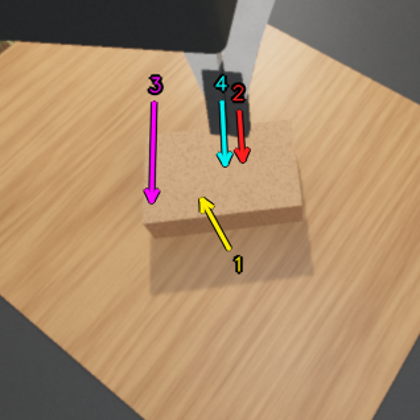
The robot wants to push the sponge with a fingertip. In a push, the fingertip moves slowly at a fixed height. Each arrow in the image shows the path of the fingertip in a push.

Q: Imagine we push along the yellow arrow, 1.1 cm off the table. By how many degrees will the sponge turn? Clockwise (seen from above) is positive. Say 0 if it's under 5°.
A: 22
